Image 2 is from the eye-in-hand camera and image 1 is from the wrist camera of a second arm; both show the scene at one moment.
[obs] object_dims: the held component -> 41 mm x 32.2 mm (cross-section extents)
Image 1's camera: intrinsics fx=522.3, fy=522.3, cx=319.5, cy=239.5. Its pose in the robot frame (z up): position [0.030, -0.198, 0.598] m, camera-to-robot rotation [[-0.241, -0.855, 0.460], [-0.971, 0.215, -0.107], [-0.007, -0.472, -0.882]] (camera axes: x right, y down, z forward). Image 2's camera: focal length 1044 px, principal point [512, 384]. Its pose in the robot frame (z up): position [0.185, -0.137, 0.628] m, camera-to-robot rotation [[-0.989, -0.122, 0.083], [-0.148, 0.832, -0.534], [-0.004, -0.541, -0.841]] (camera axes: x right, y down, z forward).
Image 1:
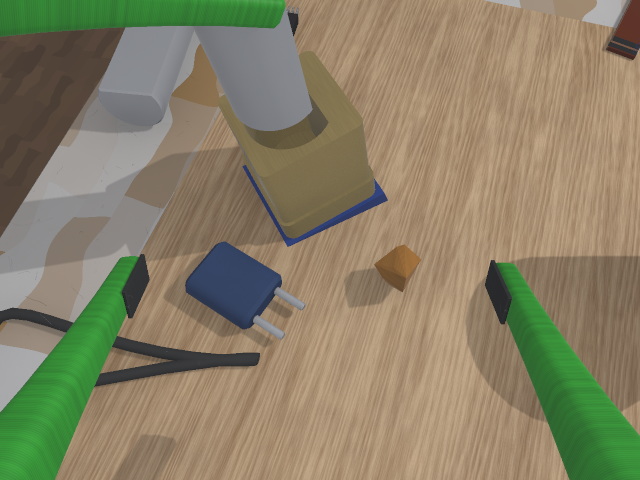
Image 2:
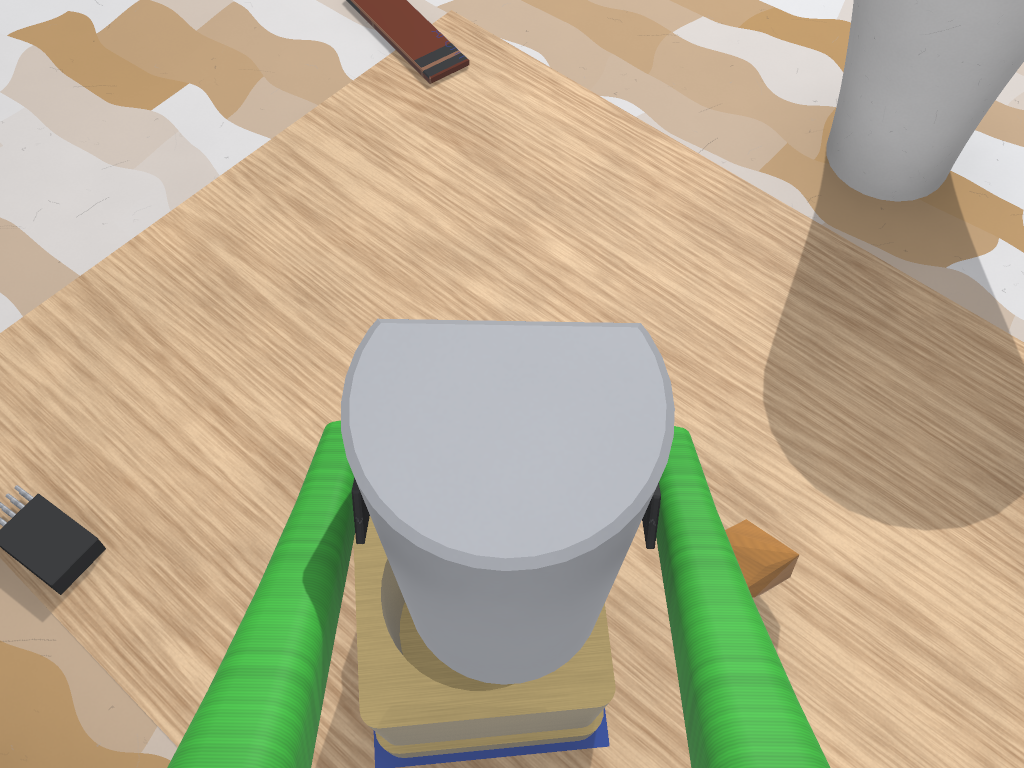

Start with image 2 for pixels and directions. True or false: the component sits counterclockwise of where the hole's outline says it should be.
False.
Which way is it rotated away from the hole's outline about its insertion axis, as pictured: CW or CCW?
CW
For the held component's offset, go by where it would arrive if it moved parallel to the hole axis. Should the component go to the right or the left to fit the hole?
It should go to the left.
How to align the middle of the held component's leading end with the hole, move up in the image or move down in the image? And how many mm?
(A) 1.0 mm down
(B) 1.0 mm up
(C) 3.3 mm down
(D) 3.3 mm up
D
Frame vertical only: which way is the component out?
Toward the bottom
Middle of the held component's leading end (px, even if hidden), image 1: [275, 94]
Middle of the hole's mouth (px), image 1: [287, 110]
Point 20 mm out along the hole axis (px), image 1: [278, 83]
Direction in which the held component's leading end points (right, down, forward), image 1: [0.15, 0.40, 0.90]
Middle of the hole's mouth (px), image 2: [479, 589]
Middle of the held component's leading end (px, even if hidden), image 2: [504, 584]
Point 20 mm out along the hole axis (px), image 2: [477, 569]
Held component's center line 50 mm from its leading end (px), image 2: [506, 517]
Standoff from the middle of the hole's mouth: 20.4 mm
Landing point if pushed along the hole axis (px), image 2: [504, 603]
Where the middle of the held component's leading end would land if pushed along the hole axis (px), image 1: [285, 121]
